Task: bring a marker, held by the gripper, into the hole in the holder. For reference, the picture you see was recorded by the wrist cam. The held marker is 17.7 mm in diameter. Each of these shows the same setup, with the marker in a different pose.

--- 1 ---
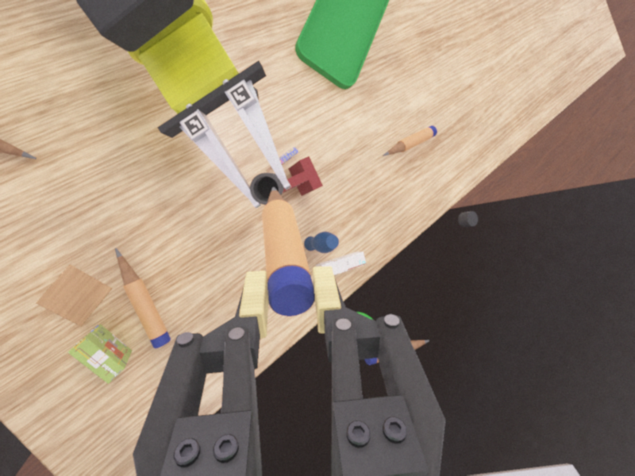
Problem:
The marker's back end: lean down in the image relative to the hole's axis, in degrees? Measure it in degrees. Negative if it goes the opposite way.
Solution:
20
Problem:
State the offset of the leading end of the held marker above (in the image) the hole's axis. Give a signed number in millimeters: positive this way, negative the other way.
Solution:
1.9
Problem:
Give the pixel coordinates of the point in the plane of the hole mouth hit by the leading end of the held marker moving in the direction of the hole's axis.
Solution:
(276, 186)

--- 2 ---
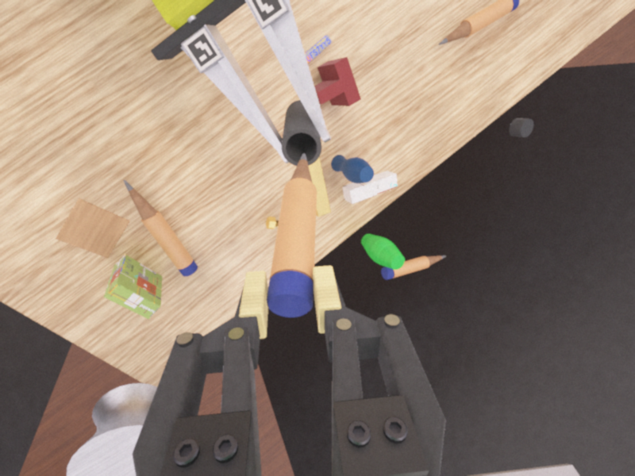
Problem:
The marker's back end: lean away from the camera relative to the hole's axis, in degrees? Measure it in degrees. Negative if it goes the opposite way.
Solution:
8
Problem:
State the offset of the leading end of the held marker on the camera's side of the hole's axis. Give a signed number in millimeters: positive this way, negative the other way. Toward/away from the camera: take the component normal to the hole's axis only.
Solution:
-3.5
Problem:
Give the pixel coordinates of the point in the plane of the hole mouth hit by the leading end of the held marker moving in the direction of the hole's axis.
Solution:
(303, 153)

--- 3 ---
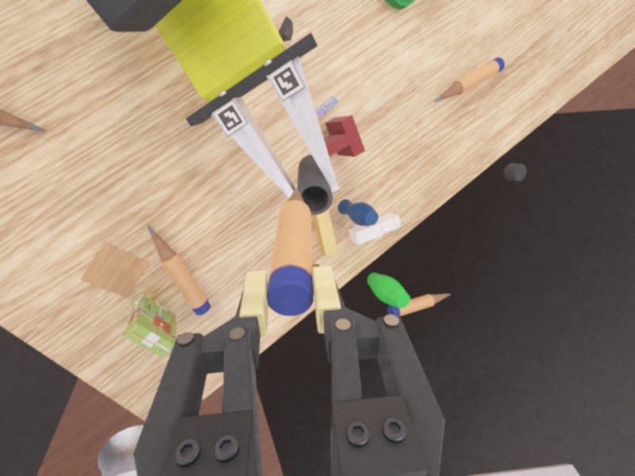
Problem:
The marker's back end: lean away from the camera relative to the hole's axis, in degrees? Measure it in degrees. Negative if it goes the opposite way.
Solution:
0
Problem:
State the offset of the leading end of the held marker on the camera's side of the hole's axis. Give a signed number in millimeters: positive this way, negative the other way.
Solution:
8.4
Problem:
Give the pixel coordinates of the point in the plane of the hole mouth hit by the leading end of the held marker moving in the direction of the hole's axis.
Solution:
(296, 187)

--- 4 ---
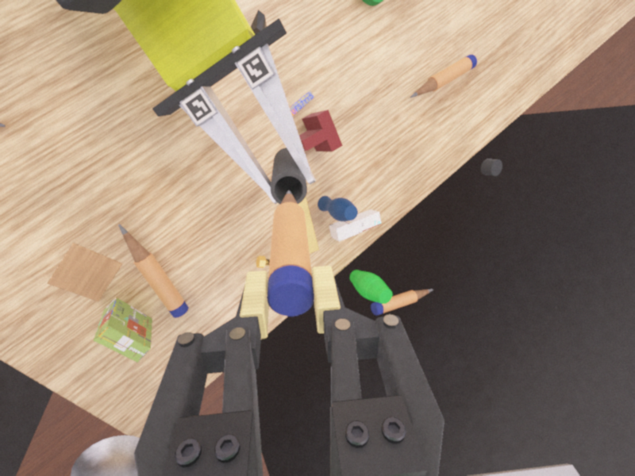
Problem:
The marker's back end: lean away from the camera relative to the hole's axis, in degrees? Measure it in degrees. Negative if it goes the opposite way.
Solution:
0
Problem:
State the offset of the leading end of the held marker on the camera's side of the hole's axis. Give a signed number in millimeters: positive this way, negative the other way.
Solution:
-0.5
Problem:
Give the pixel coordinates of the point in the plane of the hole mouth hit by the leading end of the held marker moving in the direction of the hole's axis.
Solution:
(288, 190)

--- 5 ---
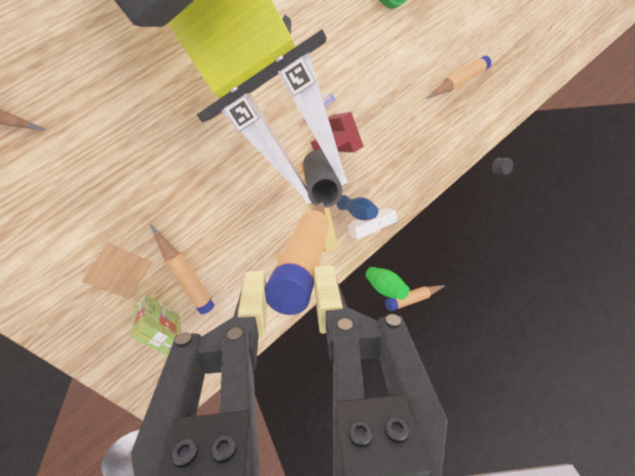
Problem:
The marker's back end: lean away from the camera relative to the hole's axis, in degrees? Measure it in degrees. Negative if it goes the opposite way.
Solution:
-9
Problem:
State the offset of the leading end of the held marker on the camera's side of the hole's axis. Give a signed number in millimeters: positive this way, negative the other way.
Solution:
-2.8
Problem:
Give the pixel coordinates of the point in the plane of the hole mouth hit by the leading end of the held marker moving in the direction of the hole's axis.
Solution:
(320, 197)

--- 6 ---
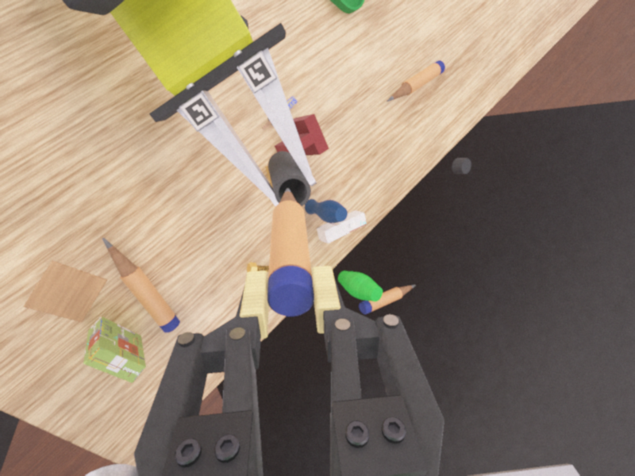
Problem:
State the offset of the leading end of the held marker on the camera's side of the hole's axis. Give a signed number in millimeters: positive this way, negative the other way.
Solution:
3.8
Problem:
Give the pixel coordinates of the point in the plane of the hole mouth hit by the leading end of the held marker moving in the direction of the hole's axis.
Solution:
(287, 188)
